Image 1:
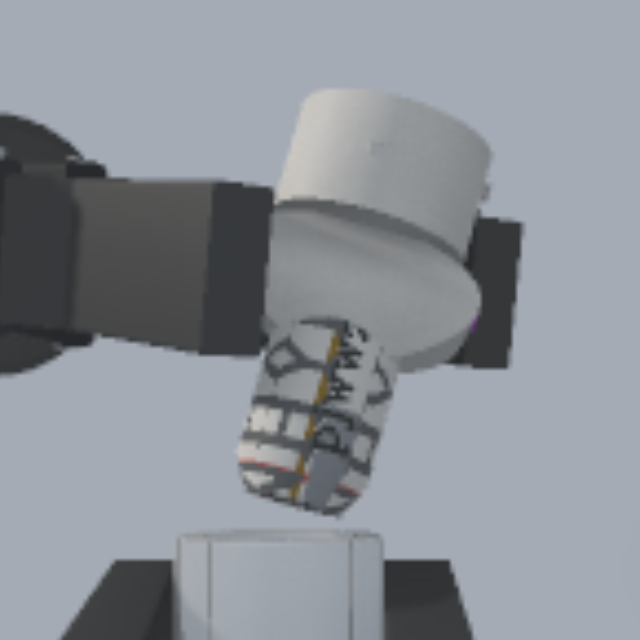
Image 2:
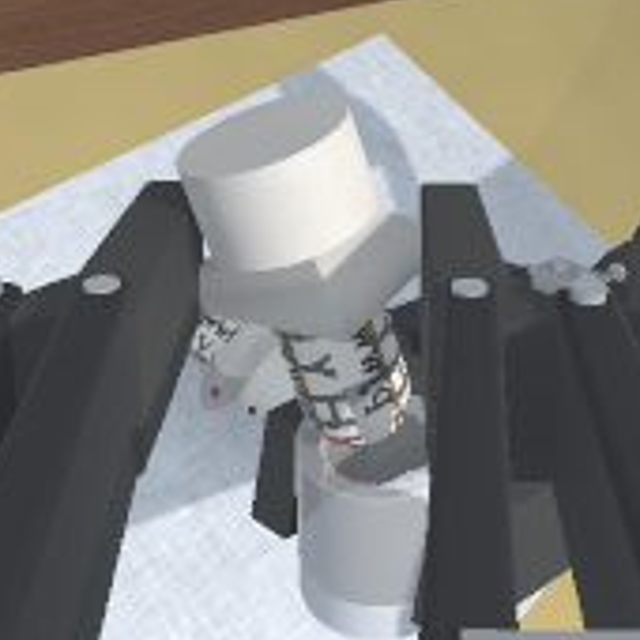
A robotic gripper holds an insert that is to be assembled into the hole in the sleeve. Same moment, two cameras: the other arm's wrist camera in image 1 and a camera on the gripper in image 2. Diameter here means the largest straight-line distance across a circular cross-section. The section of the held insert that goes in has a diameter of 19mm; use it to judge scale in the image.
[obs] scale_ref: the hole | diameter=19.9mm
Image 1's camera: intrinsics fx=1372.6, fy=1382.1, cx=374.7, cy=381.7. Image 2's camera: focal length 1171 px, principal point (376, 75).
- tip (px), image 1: (292, 502)
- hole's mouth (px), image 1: (280, 535)
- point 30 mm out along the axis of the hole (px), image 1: (280, 318)
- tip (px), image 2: (365, 420)
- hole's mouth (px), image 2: (377, 440)
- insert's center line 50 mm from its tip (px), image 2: (274, 166)
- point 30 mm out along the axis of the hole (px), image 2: (378, 294)
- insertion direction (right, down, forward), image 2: [0.00, 0.92, 0.39]
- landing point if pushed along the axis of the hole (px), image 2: (365, 440)
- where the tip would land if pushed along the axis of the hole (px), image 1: (292, 534)

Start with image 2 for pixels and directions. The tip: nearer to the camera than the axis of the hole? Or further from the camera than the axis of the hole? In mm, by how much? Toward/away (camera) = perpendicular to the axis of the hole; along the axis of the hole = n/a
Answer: 0 mm

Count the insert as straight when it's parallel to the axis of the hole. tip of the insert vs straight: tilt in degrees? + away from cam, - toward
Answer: -4°

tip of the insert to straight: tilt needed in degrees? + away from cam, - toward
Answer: +4°

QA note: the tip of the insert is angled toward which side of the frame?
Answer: Right

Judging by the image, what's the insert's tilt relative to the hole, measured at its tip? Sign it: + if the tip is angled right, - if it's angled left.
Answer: 17°

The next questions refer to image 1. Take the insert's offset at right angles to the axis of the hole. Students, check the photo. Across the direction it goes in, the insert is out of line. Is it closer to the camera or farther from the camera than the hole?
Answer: Farther
